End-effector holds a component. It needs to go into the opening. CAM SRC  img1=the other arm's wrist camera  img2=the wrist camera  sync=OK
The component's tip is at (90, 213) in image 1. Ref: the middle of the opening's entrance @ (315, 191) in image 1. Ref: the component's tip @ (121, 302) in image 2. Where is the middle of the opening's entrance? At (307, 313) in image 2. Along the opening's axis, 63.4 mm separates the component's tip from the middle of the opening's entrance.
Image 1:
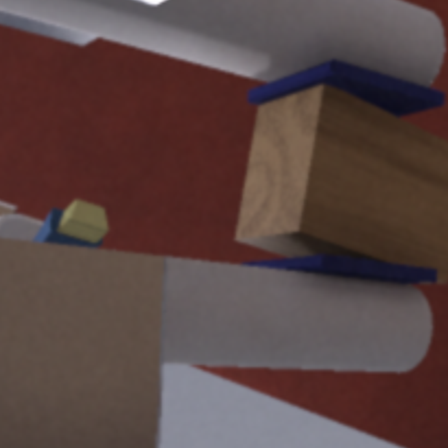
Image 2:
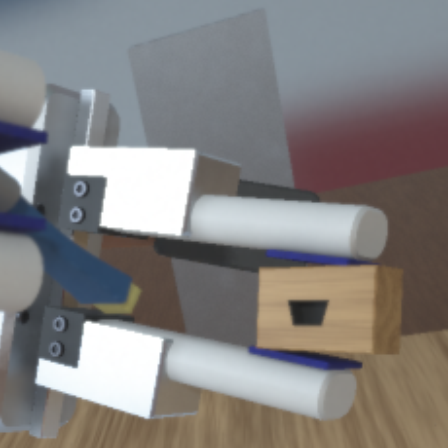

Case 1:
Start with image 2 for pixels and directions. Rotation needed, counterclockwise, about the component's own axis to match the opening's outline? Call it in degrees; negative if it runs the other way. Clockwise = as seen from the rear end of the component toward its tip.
-1

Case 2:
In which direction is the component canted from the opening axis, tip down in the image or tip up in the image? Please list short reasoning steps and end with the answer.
Tip at (121, 302)
30 mm back along its center line: (32, 237)
If it were straight, that would be at (20, 296)
The difference has a component of 59.6 px up in the image
At about 5.56 px/mm, that's 59.6 / 5.56 = 10.7 mm
Its rear end leans asin(10.7 / 30) = 21° that way, so its tip points down in the image
Answer: down
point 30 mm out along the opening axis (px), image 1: (214, 210)
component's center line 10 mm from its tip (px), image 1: (69, 234)
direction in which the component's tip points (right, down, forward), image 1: [0.62, -0.32, -0.71]
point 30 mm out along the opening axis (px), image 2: (246, 308)
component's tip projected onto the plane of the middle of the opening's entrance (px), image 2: (271, 312)
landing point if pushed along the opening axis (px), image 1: (268, 173)

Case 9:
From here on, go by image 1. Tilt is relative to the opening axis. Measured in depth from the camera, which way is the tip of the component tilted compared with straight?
Away from the camera

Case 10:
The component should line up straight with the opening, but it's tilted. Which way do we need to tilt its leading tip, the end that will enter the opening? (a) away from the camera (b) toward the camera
b
